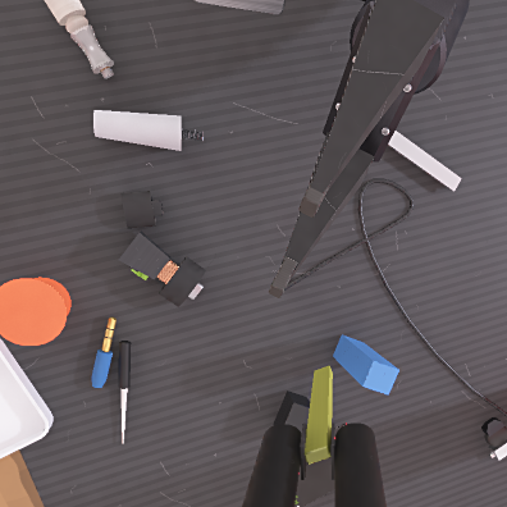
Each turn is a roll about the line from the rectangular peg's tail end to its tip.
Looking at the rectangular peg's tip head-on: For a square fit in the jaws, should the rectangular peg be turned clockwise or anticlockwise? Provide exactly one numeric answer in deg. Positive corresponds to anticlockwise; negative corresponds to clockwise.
18

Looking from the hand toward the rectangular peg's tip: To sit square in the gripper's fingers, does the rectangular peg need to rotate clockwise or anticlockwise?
clockwise

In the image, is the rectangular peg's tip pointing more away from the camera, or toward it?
away
